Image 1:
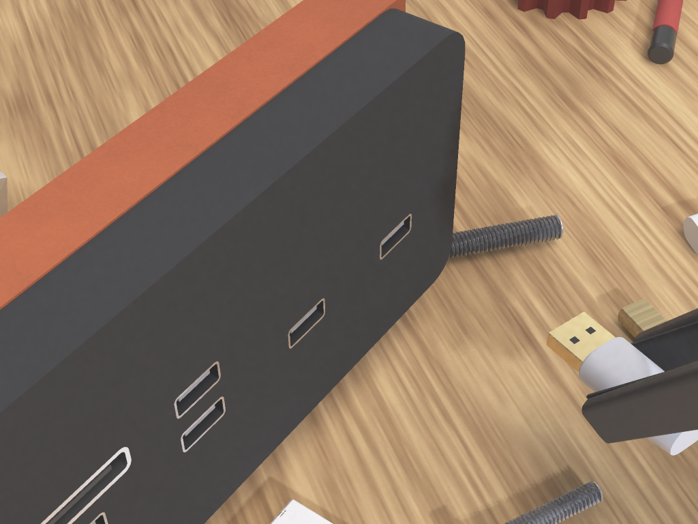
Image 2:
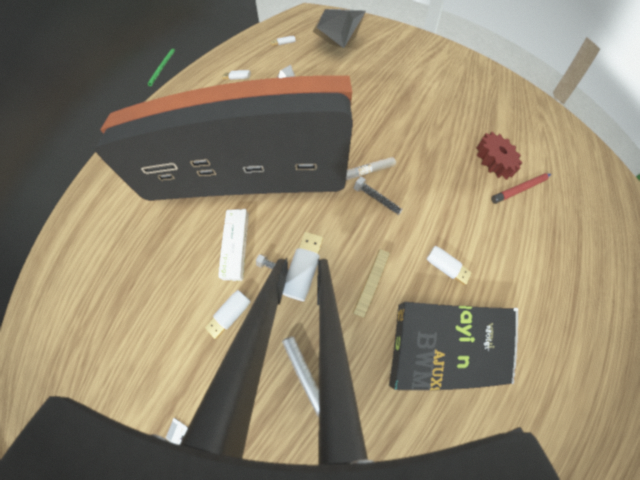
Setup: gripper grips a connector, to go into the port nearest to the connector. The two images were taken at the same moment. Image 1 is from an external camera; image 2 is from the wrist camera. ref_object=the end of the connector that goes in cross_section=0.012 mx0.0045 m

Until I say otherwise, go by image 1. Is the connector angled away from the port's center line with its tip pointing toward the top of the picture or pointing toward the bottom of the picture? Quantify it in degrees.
Up, 13°
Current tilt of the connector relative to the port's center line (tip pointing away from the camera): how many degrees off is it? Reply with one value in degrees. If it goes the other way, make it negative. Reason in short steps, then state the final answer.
If it were straight, the connector would be seen about 75° from end-on
It's seen about 64° from end-on
Its tail end leans 75 - 64 = 11° nearer to the camera, so its tip points further from the camera
Answer: 11
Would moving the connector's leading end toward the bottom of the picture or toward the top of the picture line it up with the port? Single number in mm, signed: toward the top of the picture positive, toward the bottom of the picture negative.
2.0
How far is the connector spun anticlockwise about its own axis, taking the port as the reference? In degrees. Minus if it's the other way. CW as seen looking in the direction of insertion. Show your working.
Across its tip, its midline runs from [546, 338] to [582, 317]
Matched to the port, that would run from [546, 338] to [582, 316]
So it's rolled about 1° clockwise
Answer: -1
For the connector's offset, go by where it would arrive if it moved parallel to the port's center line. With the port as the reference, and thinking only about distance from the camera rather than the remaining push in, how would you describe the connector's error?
Further from the camera than the target
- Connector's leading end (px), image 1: [564, 327]
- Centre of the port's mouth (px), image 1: [395, 236]
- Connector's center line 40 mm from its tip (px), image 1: [690, 433]
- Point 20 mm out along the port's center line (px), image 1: [462, 269]
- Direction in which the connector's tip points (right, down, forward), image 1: [-0.59, -0.56, 0.59]
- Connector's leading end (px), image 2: [314, 235]
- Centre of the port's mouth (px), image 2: [306, 166]
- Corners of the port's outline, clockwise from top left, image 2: [296, 164], [315, 164], [315, 169], [297, 169]
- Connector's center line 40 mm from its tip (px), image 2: [293, 296]
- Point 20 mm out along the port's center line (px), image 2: [305, 191]
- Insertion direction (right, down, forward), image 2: [-0.01, -0.92, 0.39]
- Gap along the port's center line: 46.5 mm
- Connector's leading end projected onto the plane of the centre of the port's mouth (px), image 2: [314, 174]
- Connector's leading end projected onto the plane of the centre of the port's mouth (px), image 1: [406, 250]
